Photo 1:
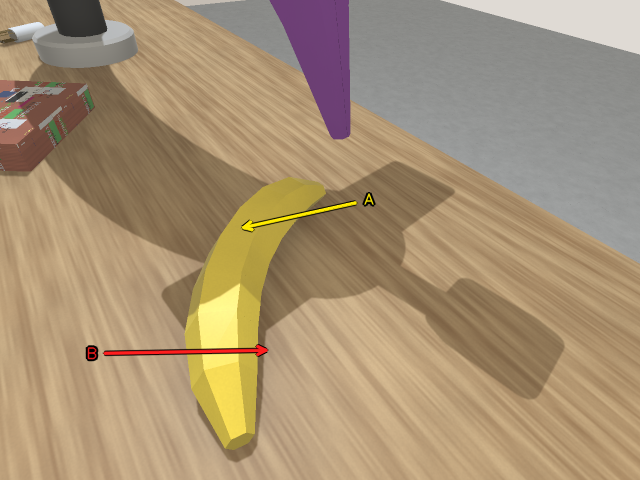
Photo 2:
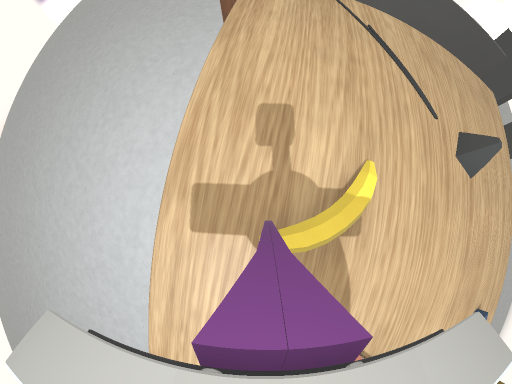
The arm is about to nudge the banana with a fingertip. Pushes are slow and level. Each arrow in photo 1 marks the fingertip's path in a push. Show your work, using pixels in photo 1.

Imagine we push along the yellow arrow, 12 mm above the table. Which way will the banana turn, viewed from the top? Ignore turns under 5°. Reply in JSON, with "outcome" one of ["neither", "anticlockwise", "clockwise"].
Center of mass: [251, 261]
Path: [355, 202] to [243, 227]
Looking along the push, its line passes 23 mm right of the center of mass.
Pushing on the right turns it counterclockwise.
Answer: {"outcome": "anticlockwise"}
